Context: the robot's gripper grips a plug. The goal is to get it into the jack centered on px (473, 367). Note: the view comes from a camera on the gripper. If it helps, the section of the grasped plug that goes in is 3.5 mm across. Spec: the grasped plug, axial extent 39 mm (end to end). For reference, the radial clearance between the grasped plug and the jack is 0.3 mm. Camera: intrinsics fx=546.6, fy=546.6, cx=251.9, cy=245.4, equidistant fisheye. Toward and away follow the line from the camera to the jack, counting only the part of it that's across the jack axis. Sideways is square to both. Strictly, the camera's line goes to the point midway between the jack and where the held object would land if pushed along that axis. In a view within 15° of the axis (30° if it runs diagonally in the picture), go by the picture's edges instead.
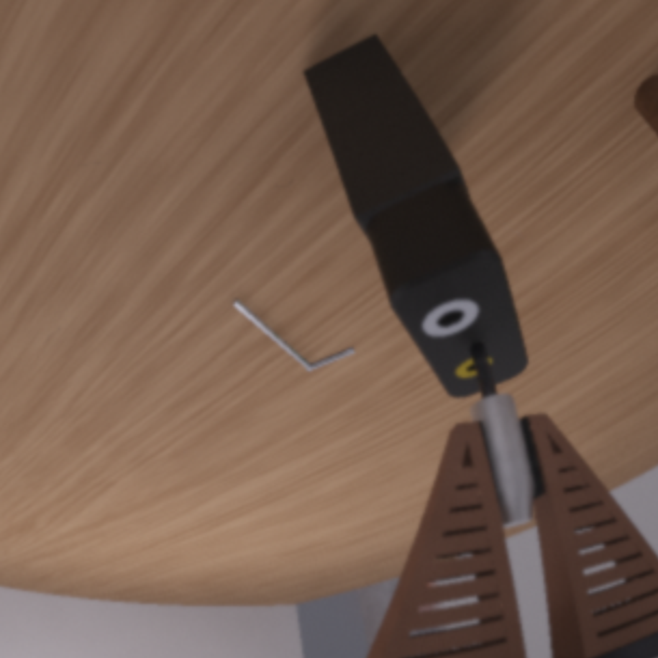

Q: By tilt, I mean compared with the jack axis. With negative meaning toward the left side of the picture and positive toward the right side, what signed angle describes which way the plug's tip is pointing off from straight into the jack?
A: +5°
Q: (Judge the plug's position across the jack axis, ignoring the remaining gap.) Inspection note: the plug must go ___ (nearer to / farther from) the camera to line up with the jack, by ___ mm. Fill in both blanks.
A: Farther from, 10.7 mm
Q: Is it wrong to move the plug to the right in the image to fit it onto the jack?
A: Yes
